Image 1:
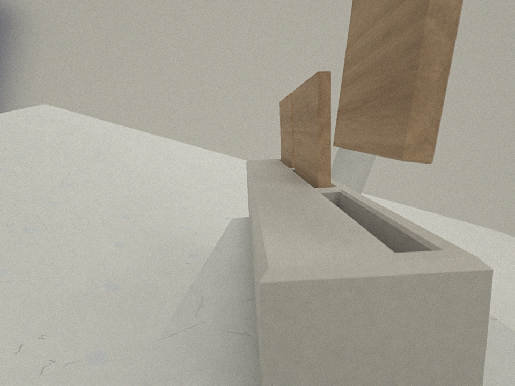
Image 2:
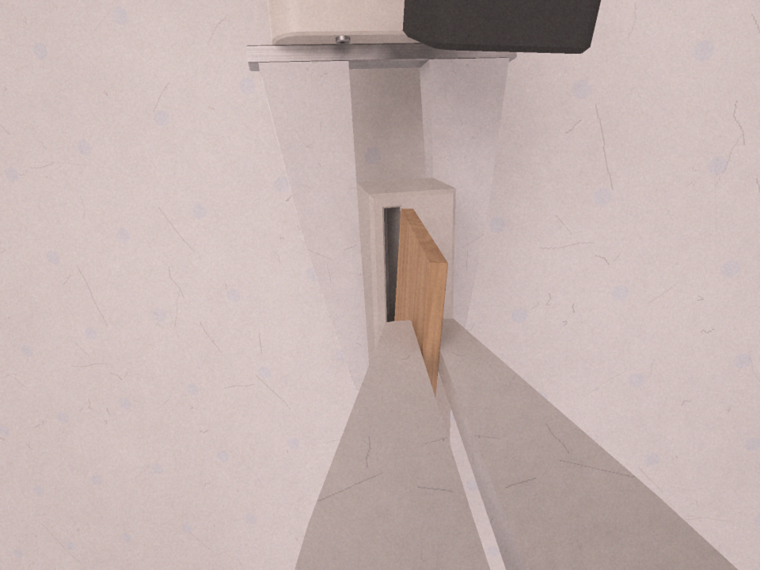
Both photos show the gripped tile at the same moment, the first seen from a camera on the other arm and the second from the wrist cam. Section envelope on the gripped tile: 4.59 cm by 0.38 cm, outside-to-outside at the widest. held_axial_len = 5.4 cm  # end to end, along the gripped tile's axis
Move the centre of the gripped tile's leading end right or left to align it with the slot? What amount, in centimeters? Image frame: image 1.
Left, 0.10 cm
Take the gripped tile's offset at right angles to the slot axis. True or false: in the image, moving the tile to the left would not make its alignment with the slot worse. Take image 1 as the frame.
True
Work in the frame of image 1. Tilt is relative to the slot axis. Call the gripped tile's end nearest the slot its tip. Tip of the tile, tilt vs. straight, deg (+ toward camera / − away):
2°
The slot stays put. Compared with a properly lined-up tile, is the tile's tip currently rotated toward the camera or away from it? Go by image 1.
The tip is rotated 2° toward the camera.
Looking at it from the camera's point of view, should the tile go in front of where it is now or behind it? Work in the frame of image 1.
behind
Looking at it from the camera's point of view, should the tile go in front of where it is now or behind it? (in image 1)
behind
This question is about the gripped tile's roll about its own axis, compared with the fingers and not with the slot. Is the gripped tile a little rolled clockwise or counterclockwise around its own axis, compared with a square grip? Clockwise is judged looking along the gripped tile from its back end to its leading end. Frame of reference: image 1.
Clockwise
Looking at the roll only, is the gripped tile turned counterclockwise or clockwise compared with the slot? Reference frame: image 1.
Clockwise
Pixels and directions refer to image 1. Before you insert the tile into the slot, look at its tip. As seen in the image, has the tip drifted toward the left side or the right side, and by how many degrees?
The left side, 7 degrees
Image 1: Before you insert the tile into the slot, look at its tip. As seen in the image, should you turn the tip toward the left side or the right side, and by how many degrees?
The right side, 7 degrees
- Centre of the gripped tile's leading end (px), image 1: (365, 152)
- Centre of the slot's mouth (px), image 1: (359, 210)
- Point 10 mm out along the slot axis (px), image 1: (359, 162)
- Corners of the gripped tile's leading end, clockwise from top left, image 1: (332, 146), (347, 147), (432, 164), (401, 161)
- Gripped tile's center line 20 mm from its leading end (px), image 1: (382, 41)
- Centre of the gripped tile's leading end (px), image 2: (402, 279)
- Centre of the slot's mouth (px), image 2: (393, 276)
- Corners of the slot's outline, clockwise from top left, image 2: (384, 208), (400, 207), (402, 337), (387, 339)
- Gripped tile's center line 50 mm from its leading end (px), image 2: (427, 353)
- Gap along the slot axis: 1.22 cm
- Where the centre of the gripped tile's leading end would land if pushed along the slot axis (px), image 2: (394, 267)
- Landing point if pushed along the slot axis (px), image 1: (364, 214)
